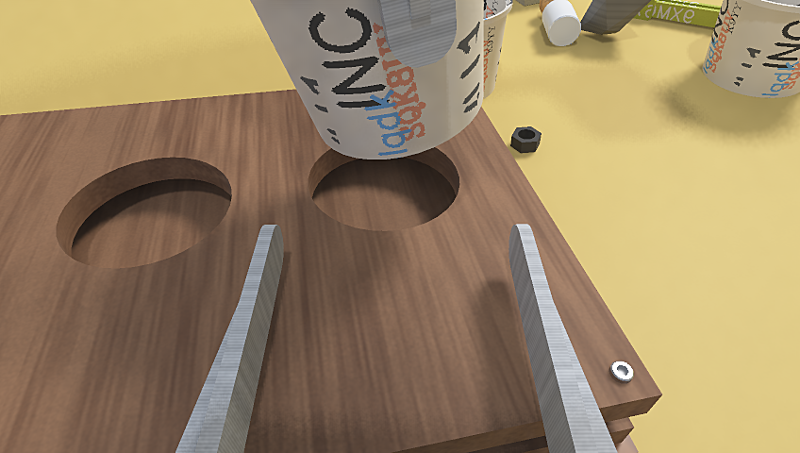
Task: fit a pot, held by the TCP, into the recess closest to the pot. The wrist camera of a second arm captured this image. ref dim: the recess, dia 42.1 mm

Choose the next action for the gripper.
Swing the pot's back end 13° to the right and 3° further from the camera, pivoting on its leading end. Move the pot 3.6 mm to the left and 6.8 mm further from the camera. Then guide it straight in.

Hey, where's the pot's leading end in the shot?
(398, 103)

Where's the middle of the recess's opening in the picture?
(384, 177)

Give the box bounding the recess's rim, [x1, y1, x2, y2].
[308, 134, 459, 230]

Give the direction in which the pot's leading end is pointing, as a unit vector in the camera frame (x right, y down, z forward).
[0.21, 0.66, 0.72]

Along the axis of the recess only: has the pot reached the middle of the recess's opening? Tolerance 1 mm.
no

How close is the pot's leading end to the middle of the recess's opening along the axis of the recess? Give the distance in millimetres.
27.0 mm

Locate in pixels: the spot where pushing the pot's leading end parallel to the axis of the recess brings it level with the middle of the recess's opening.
(397, 193)

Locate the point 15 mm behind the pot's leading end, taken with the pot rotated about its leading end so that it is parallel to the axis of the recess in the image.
(399, 39)

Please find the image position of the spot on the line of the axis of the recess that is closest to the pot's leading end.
(383, 89)
